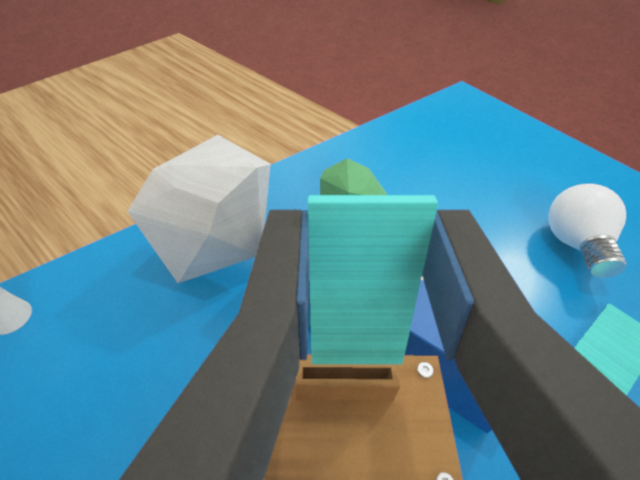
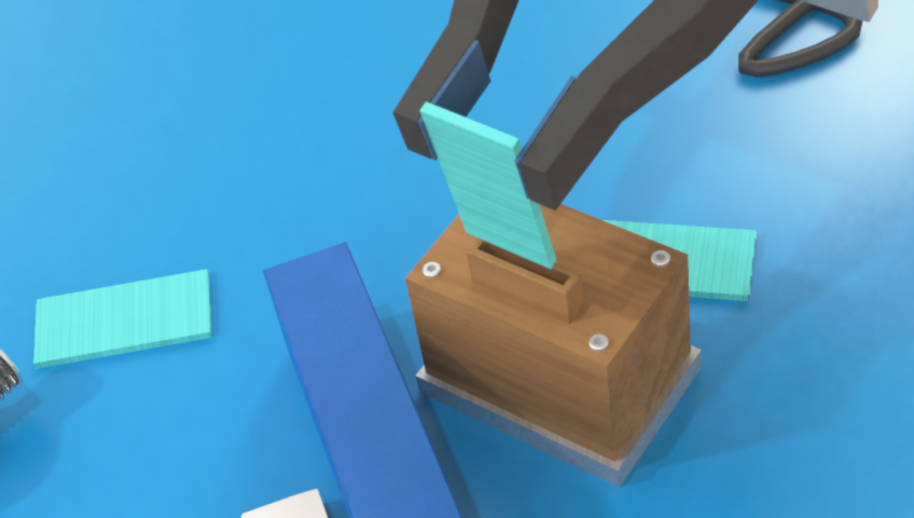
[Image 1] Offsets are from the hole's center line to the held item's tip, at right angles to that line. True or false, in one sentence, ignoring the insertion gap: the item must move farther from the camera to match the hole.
False, it must not move farther from the camera.
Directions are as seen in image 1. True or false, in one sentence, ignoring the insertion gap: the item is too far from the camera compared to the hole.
True, it is too far from the camera.
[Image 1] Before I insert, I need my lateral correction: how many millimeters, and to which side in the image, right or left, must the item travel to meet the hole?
2.0 mm, left
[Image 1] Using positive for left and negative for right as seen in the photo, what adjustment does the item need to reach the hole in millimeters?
+2.0 mm
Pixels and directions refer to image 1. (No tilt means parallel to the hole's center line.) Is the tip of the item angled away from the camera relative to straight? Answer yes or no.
no
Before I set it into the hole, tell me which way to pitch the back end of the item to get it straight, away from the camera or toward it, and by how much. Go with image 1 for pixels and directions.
Toward the camera by 10°
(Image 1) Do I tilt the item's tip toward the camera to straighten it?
No.
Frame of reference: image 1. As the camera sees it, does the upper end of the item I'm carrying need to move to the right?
Yes
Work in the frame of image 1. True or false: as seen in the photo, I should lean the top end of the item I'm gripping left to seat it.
False
